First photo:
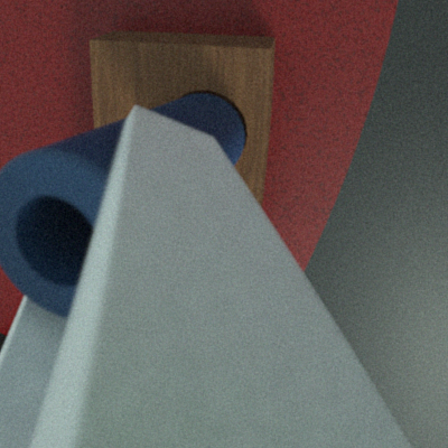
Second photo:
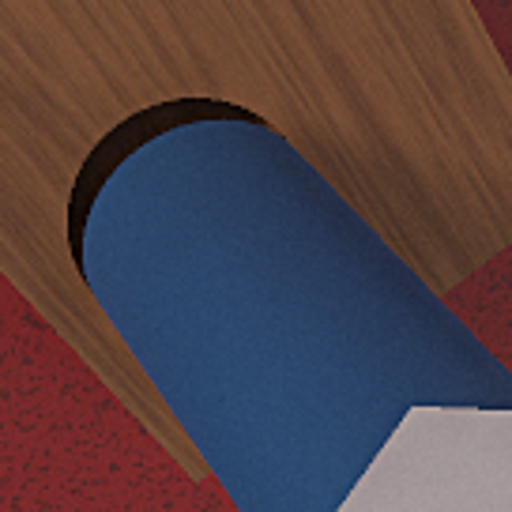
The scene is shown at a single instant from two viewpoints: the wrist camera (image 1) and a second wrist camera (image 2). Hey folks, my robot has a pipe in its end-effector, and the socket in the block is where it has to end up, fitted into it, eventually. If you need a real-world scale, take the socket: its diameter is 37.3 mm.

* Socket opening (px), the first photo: (204, 131)
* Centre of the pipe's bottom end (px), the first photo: (201, 136)
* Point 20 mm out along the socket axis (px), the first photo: (193, 149)
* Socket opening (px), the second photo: (193, 220)
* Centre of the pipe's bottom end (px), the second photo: (205, 235)
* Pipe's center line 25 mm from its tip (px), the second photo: (277, 324)
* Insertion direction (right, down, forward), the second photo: [-0.44, -0.48, 0.76]
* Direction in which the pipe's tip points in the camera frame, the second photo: [-0.53, -0.59, 0.61]
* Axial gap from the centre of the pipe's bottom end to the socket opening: 6.6 mm
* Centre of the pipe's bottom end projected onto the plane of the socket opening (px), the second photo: (193, 220)
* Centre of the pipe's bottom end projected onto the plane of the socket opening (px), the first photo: (204, 131)

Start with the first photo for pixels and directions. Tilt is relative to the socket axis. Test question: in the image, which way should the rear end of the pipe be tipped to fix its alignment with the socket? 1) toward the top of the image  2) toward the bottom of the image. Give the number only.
2

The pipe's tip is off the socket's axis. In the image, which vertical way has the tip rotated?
Down

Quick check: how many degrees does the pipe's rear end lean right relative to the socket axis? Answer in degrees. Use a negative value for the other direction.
-1

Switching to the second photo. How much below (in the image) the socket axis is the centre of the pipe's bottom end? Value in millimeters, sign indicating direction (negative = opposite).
0.0

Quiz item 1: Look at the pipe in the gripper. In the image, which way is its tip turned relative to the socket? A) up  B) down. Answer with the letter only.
A
